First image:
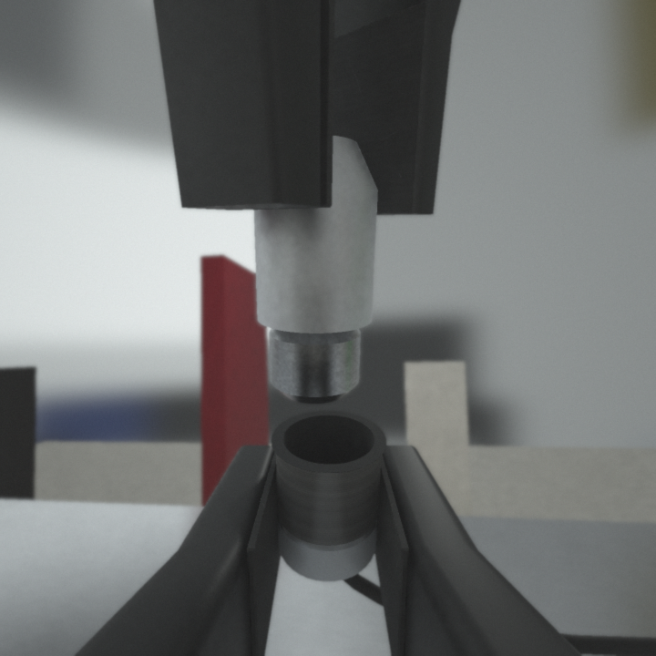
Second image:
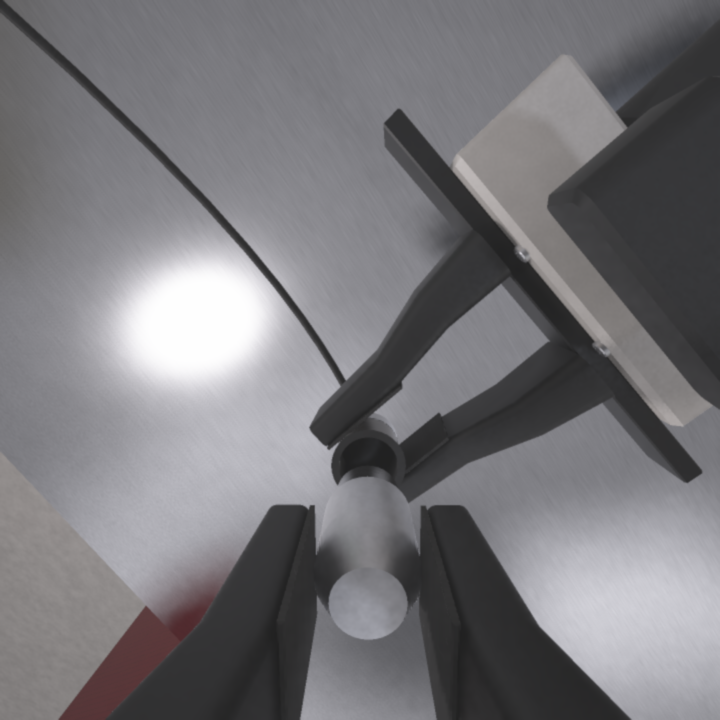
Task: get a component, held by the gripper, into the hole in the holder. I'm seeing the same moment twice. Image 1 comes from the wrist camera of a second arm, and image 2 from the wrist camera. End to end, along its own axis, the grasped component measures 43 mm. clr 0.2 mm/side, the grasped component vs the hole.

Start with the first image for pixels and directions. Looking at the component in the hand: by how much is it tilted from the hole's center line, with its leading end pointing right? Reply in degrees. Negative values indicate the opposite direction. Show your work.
Leading end at [314, 390]
30 mm back along its center line: [315, 225]
If it were straight, that would be at [315, 225]
The difference has a component of 0.0 px right
At about 5.95 px/mm, that's 0.0 / 5.95 = 0.0 mm
Its rear end leans asin(0.0 / 30) = 0° that way
Final answer: 0
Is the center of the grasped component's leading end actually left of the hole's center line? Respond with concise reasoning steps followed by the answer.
Leading end at [314, 390], hole at [328, 437]
Gap along the axis ≈ 8.1 mm
Pushed straight in, it lands at [314, 429]
Its miss has a component of 14.4 px left
Scale that way ≈ 5.26 px/mm
Offset = 14.4 / 5.26 = 2.7 mm
Final answer: Yes
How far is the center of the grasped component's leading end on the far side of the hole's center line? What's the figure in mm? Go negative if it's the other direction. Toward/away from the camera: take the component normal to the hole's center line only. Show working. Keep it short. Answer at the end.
The first image: leading end at [314, 390], hole at [328, 437]
The second image: leading end at [367, 491], hole at [368, 466]
Let g be the gap along the axis, d the offset away from the first image's camera, and s the offset to the right in the first image
s ≈ -2.7 mm
In the first image it looks 8.4 mm out along the axis: 0.86 g + 0.51 d + 0.01 s = 8.4
In the second image it looks -0.2 mm across the axis (right is positive): -0.74 d - 0.67 s = -0.2
Solving: g = 8.2 mm, d = 2.7 mm
Final answer: 2.7
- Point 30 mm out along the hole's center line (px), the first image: [331, 276]
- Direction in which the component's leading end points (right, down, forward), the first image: [-0.01, 0.97, 0.26]
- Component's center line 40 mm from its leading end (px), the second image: [367, 593]
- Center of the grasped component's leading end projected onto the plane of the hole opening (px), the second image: [367, 479]
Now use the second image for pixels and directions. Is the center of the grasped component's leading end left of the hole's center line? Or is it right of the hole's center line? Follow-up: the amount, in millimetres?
Left, 0.2 mm
